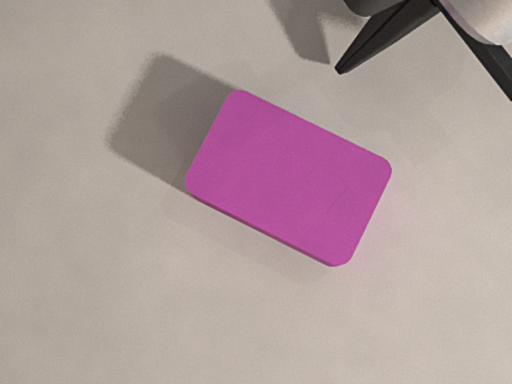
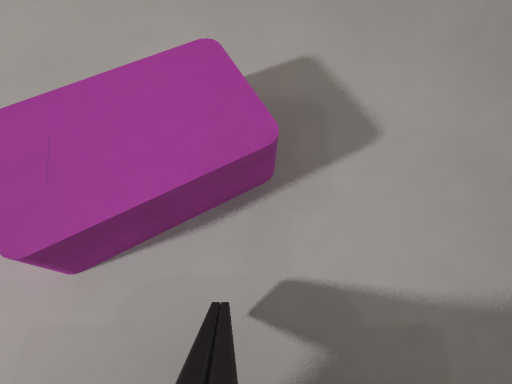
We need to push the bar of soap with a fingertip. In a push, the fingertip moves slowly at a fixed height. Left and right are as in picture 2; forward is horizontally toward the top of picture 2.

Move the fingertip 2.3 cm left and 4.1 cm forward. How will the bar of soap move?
It slides along with almost no turn.

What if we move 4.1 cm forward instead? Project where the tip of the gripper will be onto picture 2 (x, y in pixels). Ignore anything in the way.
(227, 184)

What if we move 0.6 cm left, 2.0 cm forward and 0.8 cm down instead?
(208, 251)

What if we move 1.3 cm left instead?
(177, 312)

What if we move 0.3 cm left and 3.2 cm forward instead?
(216, 209)
